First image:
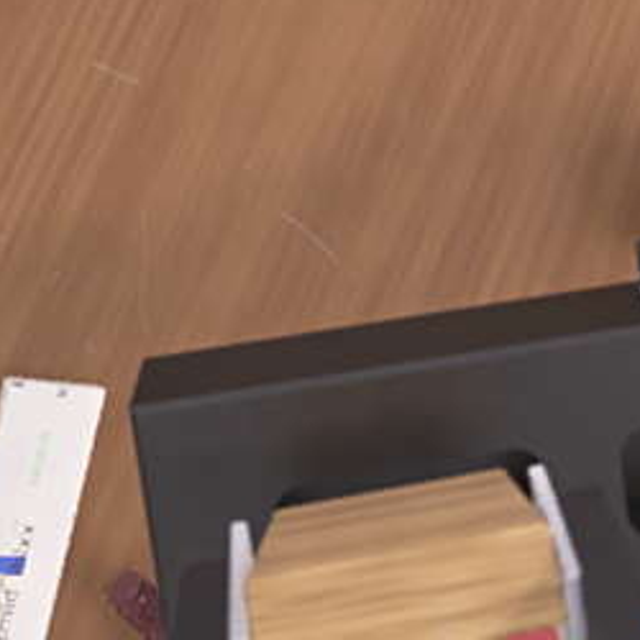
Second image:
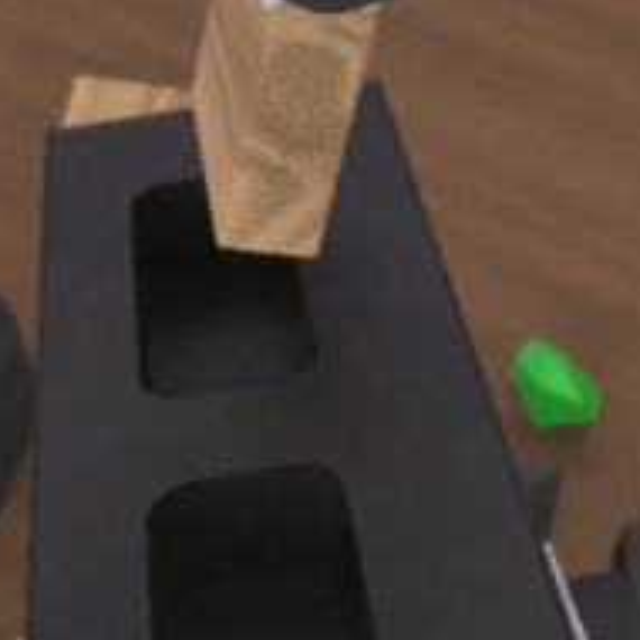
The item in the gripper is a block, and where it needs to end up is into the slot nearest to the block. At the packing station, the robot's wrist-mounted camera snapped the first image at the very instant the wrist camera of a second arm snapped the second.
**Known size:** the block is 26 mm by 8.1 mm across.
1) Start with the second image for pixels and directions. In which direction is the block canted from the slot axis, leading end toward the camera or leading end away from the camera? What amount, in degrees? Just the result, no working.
toward, 1 degree

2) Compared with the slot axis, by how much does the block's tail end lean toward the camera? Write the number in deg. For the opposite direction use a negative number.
-1

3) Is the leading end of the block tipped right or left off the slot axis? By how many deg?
left, 19 degrees

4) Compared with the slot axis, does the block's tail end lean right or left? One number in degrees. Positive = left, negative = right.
-19

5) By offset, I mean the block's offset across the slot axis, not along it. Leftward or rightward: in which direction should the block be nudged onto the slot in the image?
Leftward

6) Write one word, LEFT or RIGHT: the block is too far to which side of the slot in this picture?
RIGHT

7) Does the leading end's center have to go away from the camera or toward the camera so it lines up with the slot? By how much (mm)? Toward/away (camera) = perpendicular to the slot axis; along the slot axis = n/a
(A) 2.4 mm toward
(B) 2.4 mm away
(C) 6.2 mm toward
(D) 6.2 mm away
A

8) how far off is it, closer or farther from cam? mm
farther, 2.4 mm
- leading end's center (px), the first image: x=395, y=527
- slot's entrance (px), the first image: x=414, y=523
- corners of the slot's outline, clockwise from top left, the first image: x=270, y=489, x=541, y=444, x=555, y=555, x=287, y=602
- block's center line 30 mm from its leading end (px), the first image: x=403, y=586
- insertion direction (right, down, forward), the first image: [-0.09, -0.11, 0.99]
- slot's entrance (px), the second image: x=216, y=272
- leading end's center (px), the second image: x=249, y=170
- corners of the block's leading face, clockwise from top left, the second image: x=190, y=93, x=276, y=105, x=319, y=260, x=216, y=249
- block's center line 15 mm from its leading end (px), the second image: x=287, y=9
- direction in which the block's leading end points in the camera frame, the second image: [-0.22, 0.92, 0.33]
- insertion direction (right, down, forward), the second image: [0.11, 0.91, 0.39]
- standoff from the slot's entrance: 7.9 mm
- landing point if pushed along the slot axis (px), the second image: x=260, y=249
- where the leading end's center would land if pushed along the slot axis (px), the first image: x=390, y=493

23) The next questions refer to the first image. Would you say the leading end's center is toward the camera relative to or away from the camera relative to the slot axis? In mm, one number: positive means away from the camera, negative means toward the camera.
-4.1
